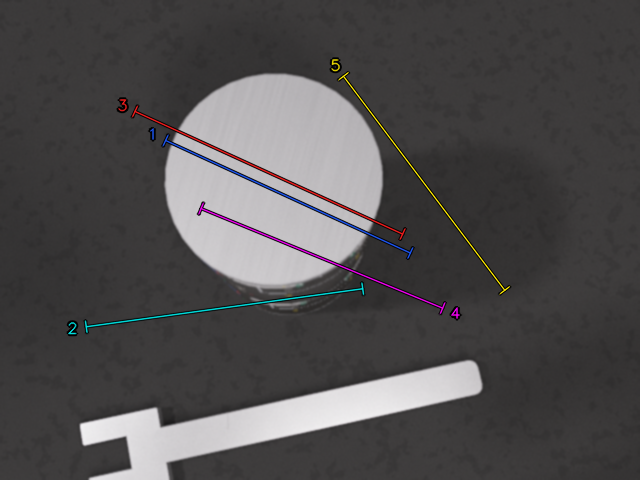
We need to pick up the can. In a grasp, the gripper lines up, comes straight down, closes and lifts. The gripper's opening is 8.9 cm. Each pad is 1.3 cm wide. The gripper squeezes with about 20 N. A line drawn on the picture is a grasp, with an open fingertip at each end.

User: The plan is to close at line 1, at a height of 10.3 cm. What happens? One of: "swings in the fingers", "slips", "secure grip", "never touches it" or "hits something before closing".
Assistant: secure grip
